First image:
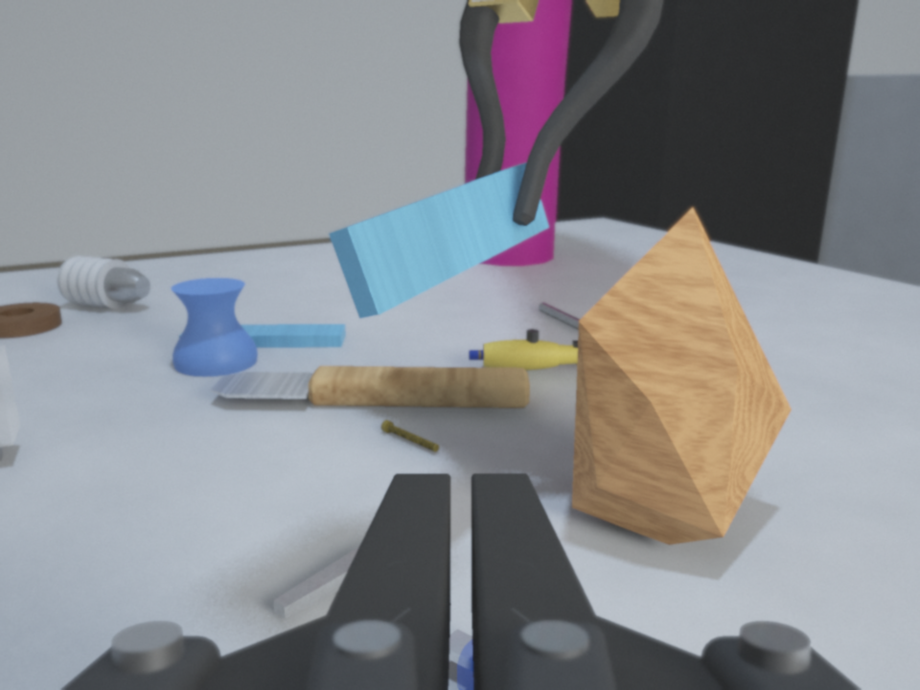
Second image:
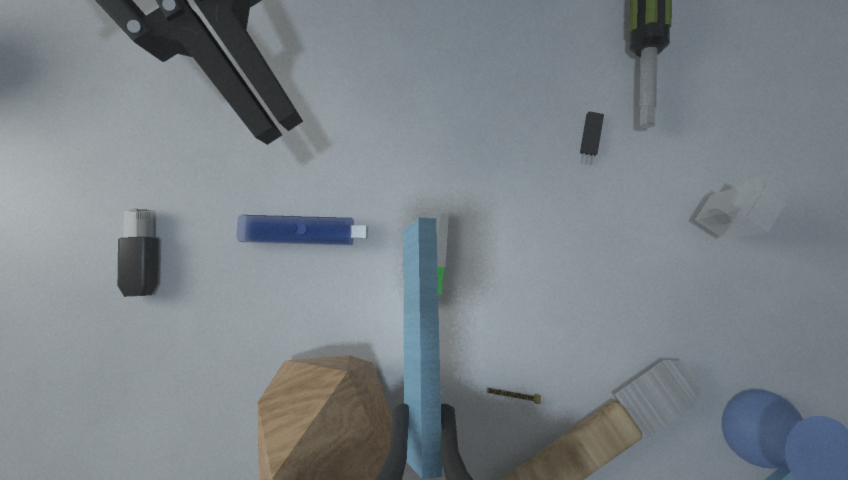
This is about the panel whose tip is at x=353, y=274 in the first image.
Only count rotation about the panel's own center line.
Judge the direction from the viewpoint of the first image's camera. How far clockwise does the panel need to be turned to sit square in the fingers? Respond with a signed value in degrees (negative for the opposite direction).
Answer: 18
